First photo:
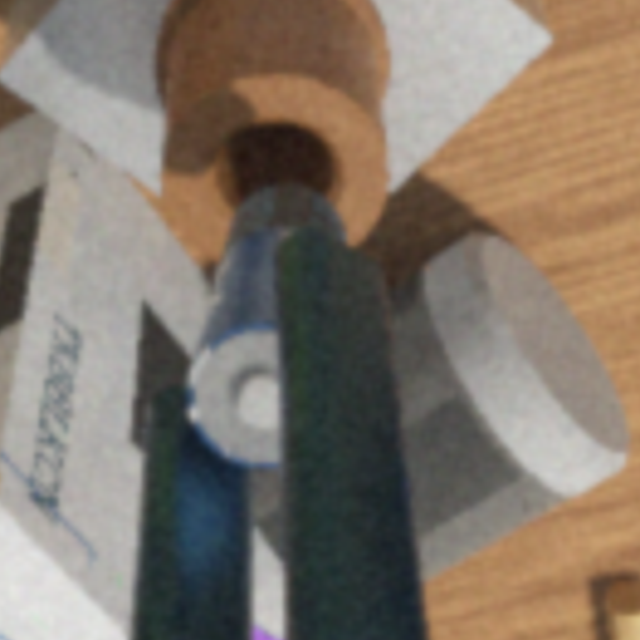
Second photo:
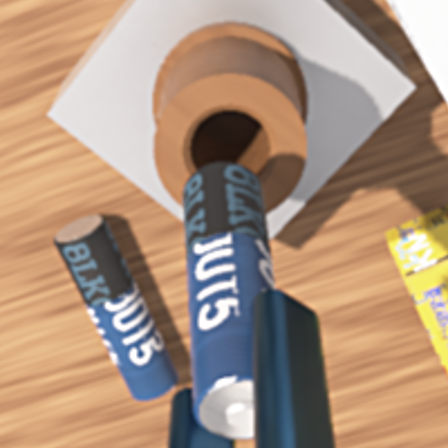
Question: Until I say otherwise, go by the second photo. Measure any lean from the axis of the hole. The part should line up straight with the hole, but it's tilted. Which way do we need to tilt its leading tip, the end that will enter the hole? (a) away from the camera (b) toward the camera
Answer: a

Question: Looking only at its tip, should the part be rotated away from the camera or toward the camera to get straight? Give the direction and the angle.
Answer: Away from the camera, 17°

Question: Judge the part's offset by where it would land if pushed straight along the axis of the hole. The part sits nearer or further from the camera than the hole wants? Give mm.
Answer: Further, 2 mm.

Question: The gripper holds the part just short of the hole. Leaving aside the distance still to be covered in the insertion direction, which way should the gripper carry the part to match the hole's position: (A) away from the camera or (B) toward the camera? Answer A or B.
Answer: B

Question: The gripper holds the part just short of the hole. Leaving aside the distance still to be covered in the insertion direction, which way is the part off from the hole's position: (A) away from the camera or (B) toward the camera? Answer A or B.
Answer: A

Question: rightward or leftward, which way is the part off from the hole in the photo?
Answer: leftward

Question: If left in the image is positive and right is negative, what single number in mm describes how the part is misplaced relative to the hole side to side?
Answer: +1 mm

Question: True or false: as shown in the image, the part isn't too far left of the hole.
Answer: False

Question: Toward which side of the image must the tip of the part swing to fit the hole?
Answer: Right
